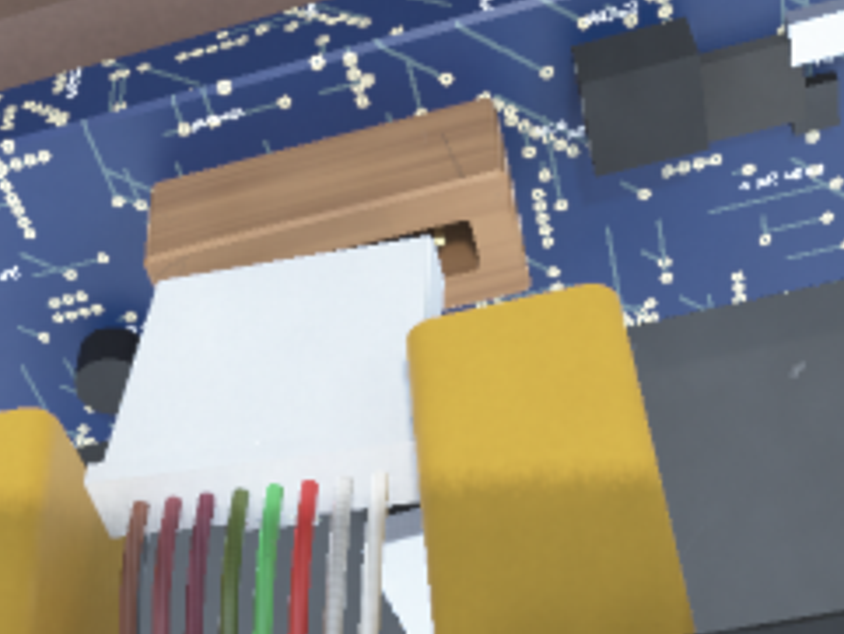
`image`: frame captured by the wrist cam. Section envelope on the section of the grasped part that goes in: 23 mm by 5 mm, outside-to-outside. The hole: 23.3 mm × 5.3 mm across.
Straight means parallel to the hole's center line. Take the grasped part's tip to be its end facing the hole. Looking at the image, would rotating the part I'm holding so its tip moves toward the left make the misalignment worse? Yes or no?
No
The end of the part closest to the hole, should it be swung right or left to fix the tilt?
It should be swung left.
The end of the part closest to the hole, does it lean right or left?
It leans right.
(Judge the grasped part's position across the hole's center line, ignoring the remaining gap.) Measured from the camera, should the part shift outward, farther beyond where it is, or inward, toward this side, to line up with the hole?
Outward
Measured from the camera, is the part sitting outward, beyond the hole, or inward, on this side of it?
Inward
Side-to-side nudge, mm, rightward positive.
3.2 mm
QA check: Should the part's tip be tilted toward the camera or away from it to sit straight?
The tip should be tilted 2.4° toward the camera.
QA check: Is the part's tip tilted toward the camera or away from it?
The tip is tilted 2.4° away from the camera.
